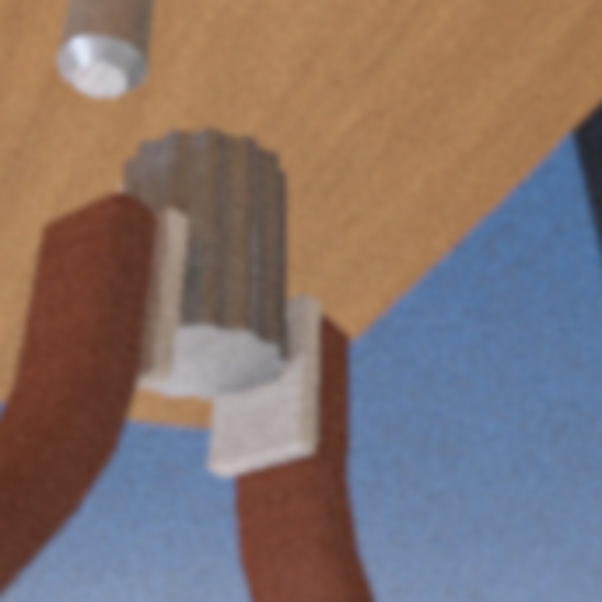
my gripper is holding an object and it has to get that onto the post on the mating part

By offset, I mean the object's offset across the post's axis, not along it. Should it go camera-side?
Yes.

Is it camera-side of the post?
No.

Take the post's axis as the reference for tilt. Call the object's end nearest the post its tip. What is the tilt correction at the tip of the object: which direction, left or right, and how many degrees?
Right, 2°

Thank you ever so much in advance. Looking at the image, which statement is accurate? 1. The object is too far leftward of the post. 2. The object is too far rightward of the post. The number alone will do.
2

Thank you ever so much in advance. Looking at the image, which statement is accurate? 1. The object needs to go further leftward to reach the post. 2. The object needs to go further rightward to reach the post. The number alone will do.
1

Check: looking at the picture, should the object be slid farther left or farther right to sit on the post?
Farther left
